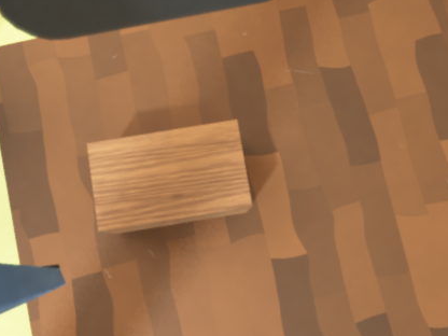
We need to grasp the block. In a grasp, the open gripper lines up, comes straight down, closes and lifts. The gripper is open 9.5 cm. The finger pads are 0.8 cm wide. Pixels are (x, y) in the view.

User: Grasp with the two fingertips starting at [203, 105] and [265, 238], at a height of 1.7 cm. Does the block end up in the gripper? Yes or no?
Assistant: Yes
